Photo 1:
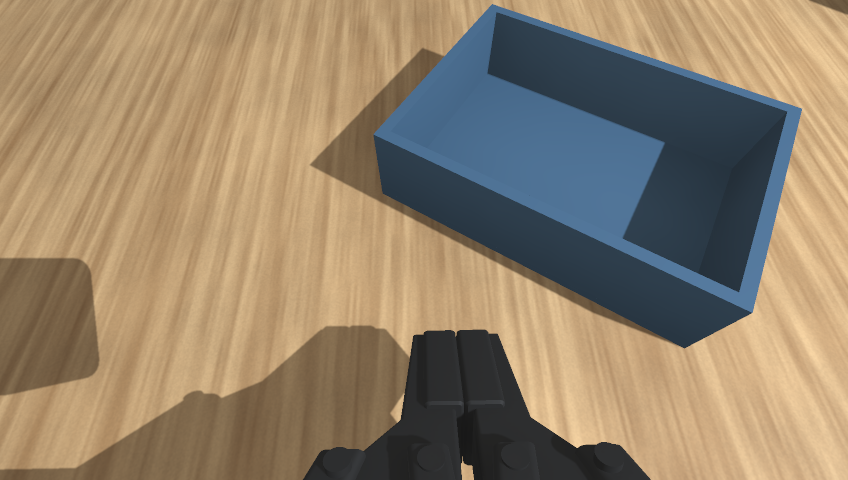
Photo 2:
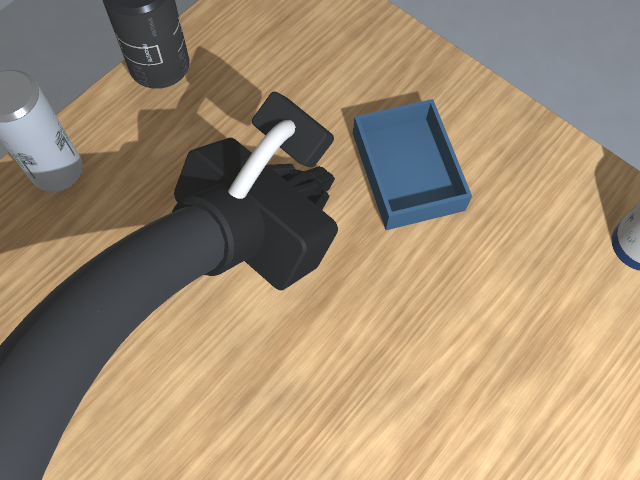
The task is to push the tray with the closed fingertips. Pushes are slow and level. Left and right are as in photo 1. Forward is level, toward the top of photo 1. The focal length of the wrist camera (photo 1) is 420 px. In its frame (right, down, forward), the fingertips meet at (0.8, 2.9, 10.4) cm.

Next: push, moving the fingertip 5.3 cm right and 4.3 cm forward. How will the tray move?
It slides, and turns counterclockwise by about 15° (seen from above).
